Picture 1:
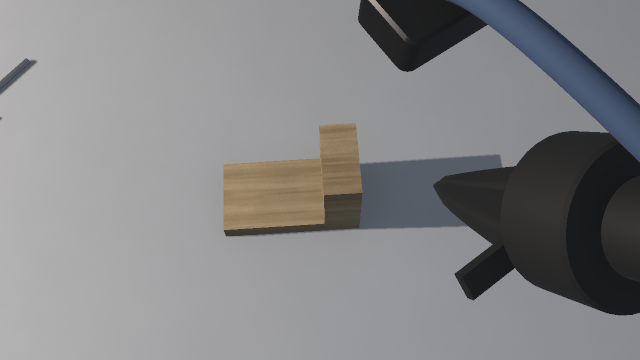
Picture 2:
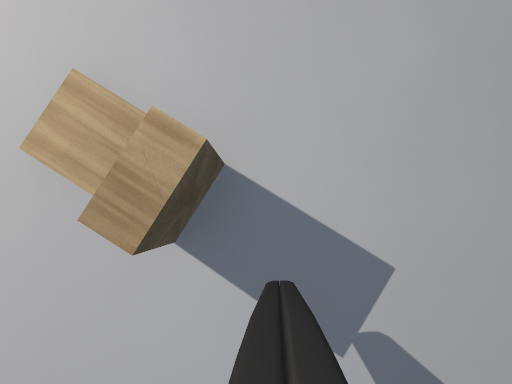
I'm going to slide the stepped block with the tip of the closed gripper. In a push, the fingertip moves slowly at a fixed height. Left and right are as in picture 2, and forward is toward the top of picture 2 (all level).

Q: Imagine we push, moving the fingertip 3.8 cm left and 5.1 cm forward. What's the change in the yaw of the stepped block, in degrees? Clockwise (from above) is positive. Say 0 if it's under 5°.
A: -6

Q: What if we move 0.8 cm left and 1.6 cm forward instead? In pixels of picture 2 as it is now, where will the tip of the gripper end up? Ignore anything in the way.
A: (259, 246)

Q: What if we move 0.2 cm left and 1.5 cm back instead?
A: (274, 324)

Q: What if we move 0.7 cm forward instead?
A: (279, 268)

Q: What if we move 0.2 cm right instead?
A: (285, 286)

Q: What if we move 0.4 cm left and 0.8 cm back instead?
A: (269, 305)

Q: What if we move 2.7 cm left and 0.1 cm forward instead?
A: (213, 283)
